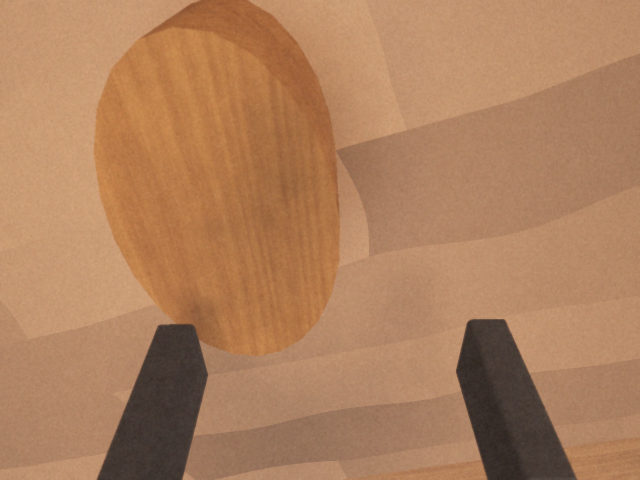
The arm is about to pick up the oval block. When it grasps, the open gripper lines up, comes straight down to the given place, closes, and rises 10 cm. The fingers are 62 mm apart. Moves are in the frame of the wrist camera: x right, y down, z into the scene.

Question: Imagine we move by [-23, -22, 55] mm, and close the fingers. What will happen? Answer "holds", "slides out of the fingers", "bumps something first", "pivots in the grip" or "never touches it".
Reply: holds

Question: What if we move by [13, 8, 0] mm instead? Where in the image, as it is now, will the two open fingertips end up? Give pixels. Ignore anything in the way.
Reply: [255, 383] and [514, 379]

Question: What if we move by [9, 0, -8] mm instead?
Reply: [232, 359] and [511, 355]

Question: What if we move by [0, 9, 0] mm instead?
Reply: [202, 387] and [460, 384]

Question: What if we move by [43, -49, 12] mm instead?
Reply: [374, 158] and [609, 152]
